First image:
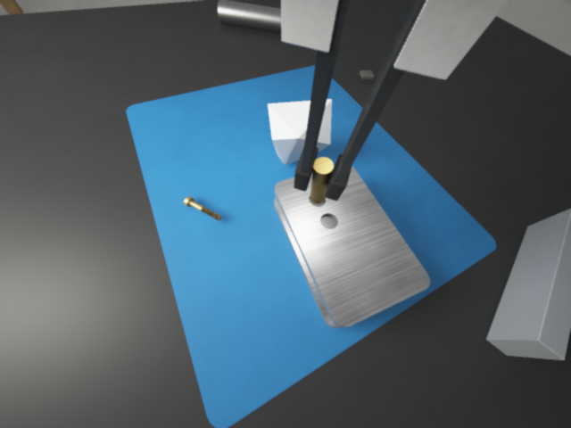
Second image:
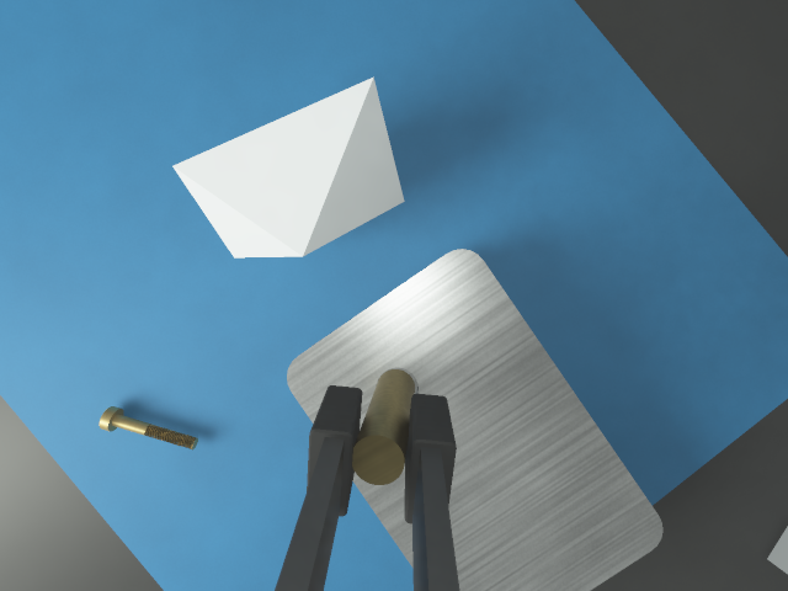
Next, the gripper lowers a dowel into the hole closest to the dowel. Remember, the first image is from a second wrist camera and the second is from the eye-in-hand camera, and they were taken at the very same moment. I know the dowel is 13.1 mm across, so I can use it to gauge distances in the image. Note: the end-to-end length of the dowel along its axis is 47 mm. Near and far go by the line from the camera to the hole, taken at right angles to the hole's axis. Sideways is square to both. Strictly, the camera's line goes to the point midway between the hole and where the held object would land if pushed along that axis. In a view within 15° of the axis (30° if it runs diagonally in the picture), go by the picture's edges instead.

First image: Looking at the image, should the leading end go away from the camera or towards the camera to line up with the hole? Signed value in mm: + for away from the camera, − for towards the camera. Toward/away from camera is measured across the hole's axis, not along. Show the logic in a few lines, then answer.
The first image: leading end at [317, 196], hole at [317, 199]
The second image: leading end at [396, 387], hole at [397, 388]
Let g be the gap along the axis, d the offset away from the first image's camera, and s the offset to the right in the first image
s ≈ -0.5 mm
In the first image it looks 2.2 mm out along the axis: 0.57 g + 0.82 d = 2.2
In the second image it looks -0.5 mm out along the axis: 0.23 g - 0.96 d + 0.13 s = -0.5
Solving: g = 2.4 mm, d = 1.0 mm
So: -1.0
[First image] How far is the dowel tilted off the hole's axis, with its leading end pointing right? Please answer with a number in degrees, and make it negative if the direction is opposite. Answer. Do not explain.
4
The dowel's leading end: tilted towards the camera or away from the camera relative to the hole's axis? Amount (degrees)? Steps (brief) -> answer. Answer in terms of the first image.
If it were straight, the dowel would be seen about 36° from end-on
It's seen about 27° from end-on
Its tail end leans 36 - 27 = 9° towards the camera, so its leading end points away from the camera
So: away, 9°
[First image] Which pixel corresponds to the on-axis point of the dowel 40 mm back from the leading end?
[322, 171]
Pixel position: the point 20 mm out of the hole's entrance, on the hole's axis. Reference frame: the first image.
[322, 185]
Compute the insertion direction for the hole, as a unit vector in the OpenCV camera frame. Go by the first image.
[-0.07, 0.48, 0.87]
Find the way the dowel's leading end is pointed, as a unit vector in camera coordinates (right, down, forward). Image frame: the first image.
[0.06, 0.37, 0.93]
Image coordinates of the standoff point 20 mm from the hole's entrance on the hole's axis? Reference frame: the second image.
[397, 404]
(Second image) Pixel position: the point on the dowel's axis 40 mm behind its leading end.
[381, 445]
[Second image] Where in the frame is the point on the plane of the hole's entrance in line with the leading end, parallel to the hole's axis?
[396, 385]
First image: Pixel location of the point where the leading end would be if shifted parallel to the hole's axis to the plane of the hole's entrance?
[317, 198]
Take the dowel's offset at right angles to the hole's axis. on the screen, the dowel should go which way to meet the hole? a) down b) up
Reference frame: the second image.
a
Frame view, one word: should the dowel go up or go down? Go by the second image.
down
